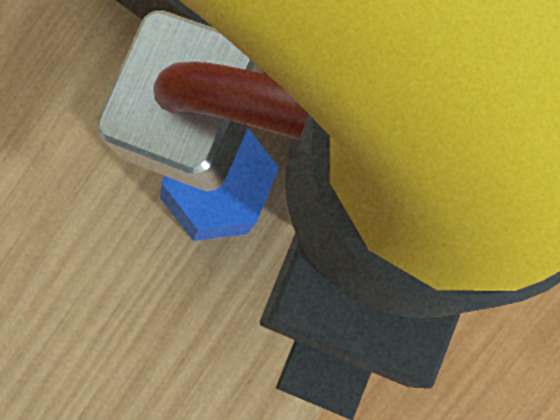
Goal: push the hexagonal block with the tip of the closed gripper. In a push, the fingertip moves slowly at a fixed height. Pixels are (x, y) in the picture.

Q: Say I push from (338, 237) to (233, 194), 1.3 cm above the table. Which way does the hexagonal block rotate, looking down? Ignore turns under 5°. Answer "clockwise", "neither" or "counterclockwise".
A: neither
